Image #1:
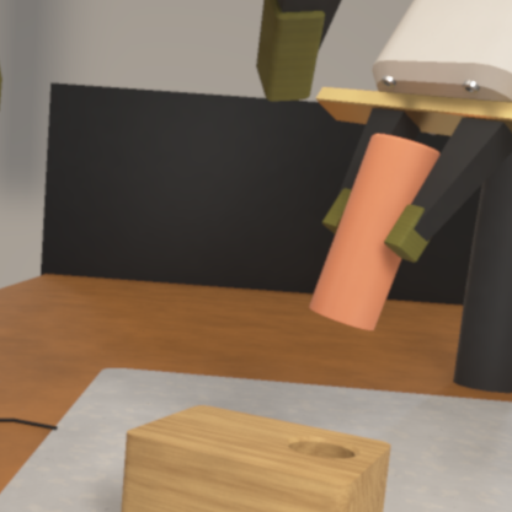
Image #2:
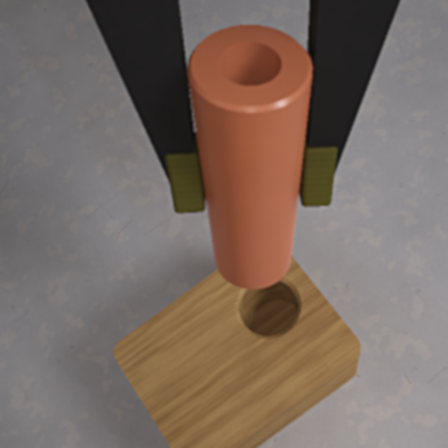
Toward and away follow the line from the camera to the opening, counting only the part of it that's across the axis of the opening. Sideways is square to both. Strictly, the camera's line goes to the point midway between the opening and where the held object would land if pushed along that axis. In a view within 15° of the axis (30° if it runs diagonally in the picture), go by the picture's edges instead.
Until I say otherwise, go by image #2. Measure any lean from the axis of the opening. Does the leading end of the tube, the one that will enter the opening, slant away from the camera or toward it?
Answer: toward
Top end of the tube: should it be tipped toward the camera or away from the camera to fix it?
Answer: toward
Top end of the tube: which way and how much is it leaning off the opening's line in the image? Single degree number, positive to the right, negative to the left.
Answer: 12.8°
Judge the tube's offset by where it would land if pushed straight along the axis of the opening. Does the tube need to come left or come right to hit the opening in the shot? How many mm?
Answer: Left, 2.3 mm
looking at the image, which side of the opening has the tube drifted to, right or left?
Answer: right
